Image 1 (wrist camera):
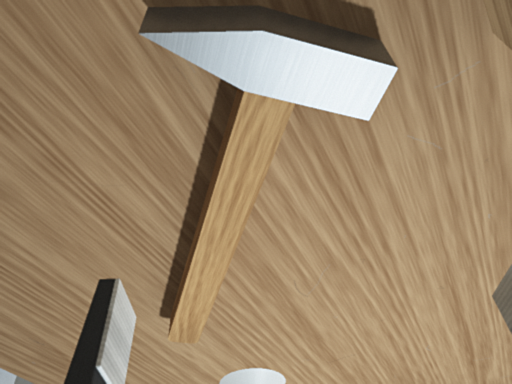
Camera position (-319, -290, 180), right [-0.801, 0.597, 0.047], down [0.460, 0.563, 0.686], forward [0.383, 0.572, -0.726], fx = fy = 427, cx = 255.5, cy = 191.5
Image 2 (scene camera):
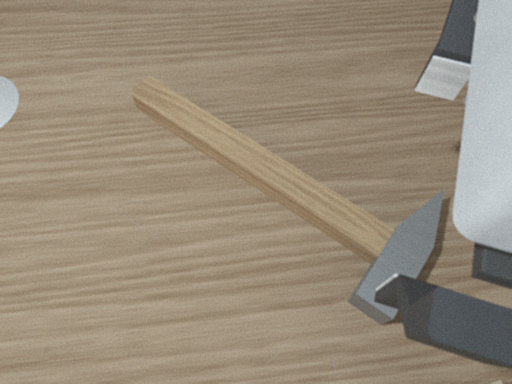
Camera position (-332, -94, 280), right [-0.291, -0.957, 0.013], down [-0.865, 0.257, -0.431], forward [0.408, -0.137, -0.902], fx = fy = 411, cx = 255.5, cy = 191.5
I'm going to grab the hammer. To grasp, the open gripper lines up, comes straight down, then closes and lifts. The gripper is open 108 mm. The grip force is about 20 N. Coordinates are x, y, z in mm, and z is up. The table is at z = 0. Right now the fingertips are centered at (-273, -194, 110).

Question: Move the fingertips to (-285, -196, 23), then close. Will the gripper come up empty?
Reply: Yes.

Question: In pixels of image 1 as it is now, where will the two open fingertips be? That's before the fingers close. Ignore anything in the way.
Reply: (179, 106) and (435, 92)
